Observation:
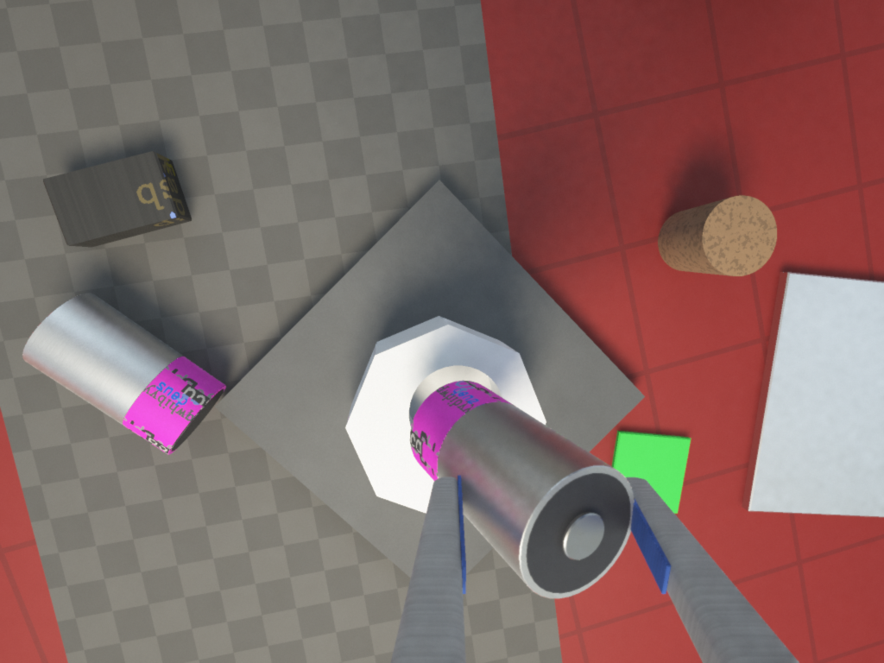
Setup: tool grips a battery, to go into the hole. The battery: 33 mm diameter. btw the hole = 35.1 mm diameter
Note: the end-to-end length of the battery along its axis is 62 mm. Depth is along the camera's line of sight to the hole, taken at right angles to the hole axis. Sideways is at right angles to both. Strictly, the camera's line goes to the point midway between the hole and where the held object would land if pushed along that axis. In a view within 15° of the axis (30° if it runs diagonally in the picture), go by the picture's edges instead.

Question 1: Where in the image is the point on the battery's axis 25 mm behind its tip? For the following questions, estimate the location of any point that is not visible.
[496, 462]
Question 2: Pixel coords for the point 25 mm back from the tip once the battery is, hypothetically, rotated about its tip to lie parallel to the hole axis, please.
[467, 455]
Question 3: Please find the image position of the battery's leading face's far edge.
[470, 467]
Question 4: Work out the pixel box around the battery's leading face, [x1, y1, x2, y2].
[409, 380, 498, 474]
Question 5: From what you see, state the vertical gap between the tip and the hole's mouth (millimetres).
19.2
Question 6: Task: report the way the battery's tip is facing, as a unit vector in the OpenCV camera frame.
[-0.44, -0.23, 0.87]
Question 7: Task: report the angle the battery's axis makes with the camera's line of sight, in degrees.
37
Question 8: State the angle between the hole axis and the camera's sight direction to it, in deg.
18
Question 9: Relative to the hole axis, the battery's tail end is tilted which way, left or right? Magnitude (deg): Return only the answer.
15 deg right
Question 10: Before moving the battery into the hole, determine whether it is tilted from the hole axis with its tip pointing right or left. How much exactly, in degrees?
15 deg left
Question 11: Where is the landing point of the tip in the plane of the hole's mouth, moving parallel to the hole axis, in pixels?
[449, 412]
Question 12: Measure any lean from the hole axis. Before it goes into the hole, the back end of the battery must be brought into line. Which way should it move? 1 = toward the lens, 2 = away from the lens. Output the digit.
1
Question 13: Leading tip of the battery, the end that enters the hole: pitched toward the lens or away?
Toward the lens
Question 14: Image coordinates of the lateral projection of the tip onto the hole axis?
[464, 429]
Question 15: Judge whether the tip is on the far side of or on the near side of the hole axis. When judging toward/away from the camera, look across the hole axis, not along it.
Near side
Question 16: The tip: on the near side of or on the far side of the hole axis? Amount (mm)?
1.6 mm to the near side
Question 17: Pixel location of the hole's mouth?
[457, 413]
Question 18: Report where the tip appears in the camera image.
[455, 428]
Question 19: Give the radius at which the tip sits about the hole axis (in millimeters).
3.0
